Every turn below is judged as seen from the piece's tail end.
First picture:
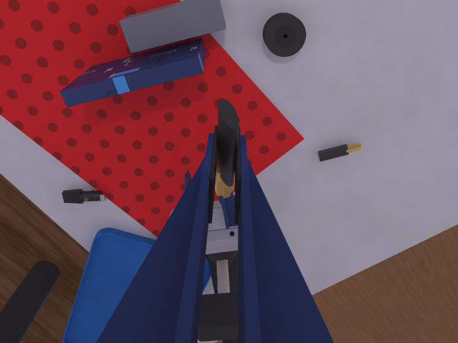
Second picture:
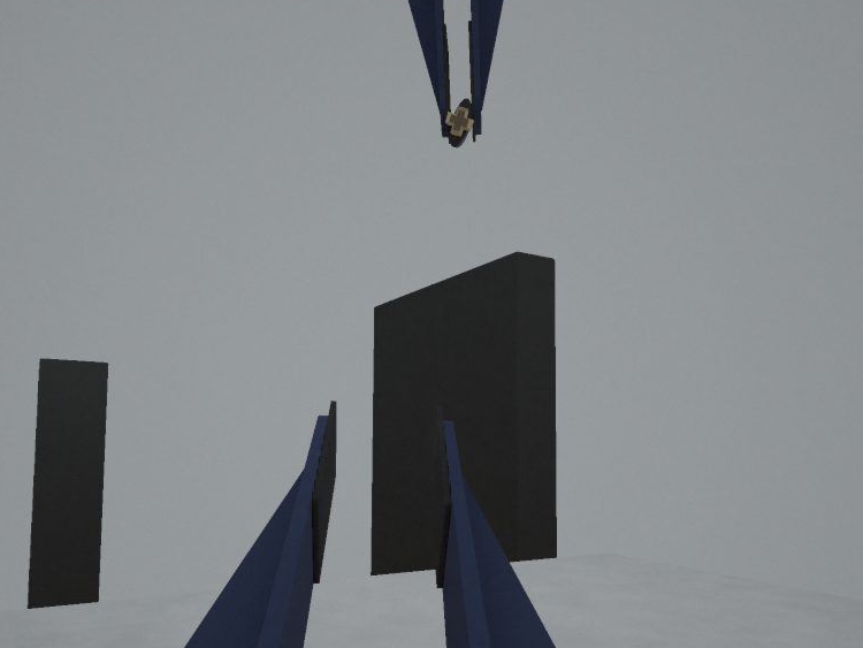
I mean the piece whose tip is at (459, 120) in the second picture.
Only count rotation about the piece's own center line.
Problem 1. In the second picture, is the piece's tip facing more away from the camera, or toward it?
Toward

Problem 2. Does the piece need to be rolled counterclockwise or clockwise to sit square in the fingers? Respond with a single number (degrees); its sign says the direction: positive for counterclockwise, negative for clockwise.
-21

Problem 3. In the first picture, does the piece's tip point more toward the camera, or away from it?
Away
